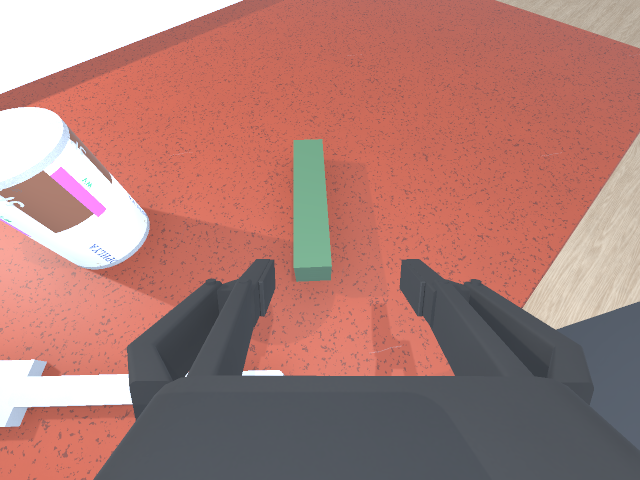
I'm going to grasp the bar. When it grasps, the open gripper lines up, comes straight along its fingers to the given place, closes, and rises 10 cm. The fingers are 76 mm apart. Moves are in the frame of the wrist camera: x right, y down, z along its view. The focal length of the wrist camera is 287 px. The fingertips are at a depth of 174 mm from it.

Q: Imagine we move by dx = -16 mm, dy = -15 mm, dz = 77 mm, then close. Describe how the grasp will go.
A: It's held firmly, and lifts cleanly.

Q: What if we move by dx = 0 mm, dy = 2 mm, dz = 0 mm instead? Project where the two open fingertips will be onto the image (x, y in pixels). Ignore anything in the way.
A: (275, 277) and (400, 277)

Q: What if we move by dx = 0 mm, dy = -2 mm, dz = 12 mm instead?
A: (277, 268) and (394, 268)

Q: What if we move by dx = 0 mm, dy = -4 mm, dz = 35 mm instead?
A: (282, 262) and (386, 263)
